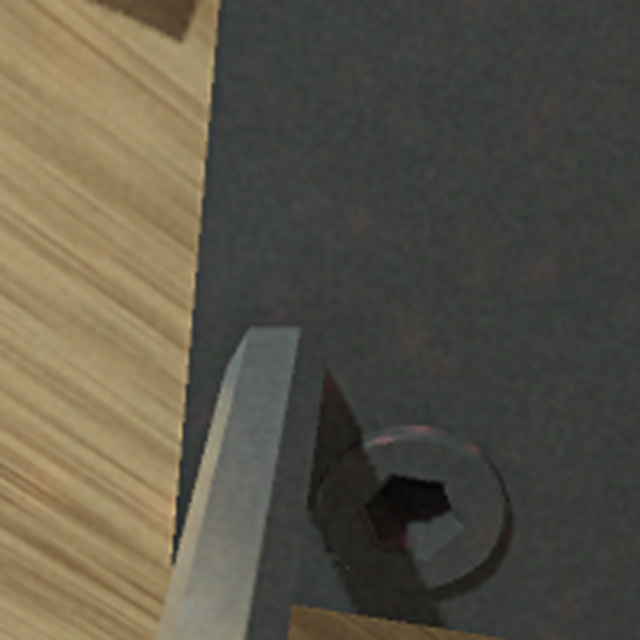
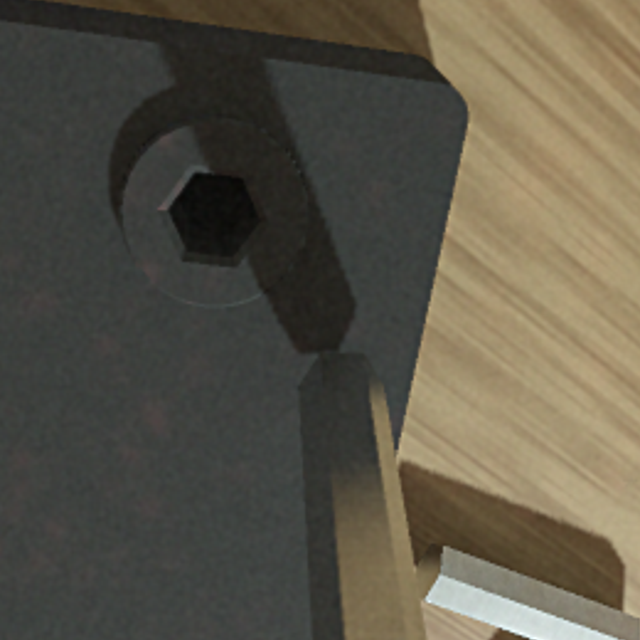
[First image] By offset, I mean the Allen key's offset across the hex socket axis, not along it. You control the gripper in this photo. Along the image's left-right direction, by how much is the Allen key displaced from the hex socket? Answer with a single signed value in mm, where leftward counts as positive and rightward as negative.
+13.9 mm
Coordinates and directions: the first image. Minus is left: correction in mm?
13.9 mm
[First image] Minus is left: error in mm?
-13.9 mm
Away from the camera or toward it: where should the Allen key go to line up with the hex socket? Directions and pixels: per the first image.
Away from it
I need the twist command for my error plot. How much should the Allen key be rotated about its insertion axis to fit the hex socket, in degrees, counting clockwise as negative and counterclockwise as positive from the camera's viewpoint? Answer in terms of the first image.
-8°
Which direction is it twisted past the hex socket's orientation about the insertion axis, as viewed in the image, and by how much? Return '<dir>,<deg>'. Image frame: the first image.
counterclockwise,8
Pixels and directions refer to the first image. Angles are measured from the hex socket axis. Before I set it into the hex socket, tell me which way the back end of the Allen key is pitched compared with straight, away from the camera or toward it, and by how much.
Toward the camera by 7°
